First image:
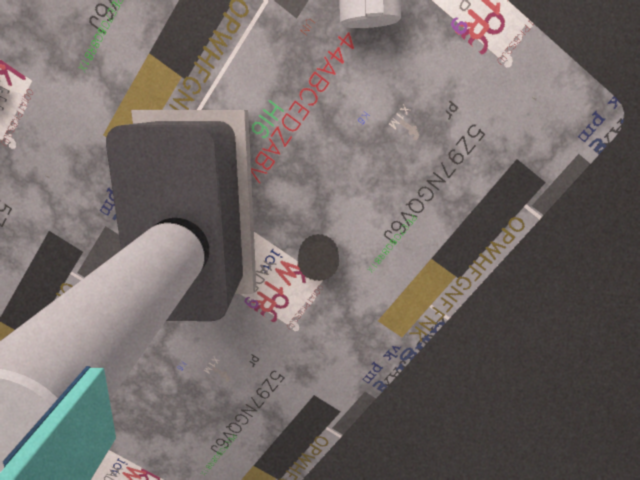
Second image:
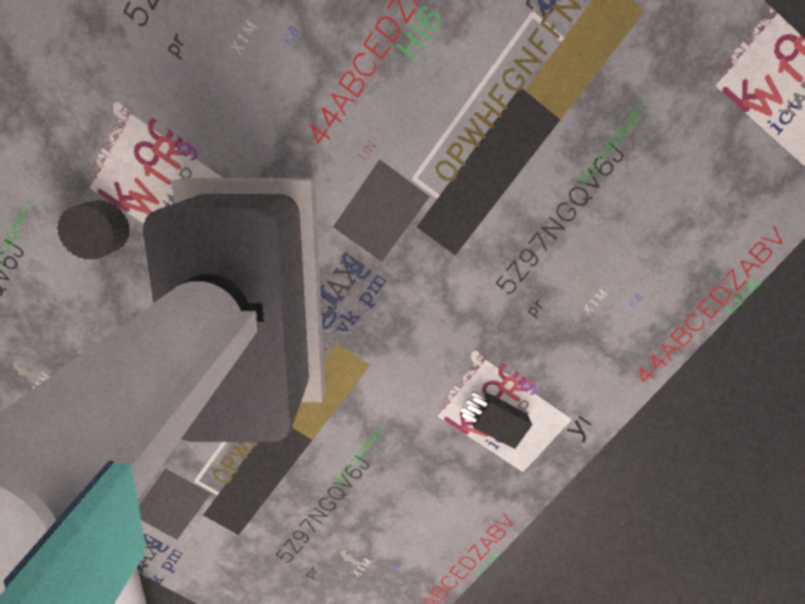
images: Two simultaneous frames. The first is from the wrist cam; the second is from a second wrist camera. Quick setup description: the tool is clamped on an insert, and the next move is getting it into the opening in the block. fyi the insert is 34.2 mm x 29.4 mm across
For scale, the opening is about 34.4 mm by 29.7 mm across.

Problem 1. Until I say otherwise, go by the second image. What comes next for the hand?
It's lined up and straight, so push it straight in.
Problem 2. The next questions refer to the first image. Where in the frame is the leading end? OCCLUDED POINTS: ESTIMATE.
(172, 254)
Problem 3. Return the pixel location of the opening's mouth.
(178, 248)
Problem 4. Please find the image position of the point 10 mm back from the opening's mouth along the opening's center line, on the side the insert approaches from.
(170, 255)
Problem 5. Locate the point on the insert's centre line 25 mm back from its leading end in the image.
(151, 275)
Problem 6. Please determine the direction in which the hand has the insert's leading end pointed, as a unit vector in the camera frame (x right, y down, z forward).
[0.00, -0.30, 0.95]
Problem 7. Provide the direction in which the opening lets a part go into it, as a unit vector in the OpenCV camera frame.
[0.01, -0.30, 0.95]
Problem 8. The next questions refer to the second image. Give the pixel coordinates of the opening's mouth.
(210, 312)
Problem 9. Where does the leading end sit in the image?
(202, 320)
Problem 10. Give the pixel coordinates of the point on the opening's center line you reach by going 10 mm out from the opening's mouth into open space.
(201, 321)
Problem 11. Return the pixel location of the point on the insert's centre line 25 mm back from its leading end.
(175, 346)
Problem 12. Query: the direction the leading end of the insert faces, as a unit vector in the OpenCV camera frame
[0.00, -0.30, 0.95]
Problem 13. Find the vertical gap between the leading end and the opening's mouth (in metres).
0.0086
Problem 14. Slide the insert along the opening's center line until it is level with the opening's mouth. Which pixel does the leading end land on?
(210, 312)
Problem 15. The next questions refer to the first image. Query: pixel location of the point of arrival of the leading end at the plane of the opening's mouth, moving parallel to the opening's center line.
(178, 248)
